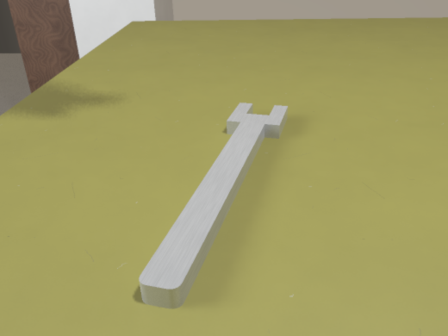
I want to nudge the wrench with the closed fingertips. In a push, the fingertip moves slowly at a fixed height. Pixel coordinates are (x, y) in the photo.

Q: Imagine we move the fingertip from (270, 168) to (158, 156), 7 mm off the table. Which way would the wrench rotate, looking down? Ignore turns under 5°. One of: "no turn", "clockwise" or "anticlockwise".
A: clockwise
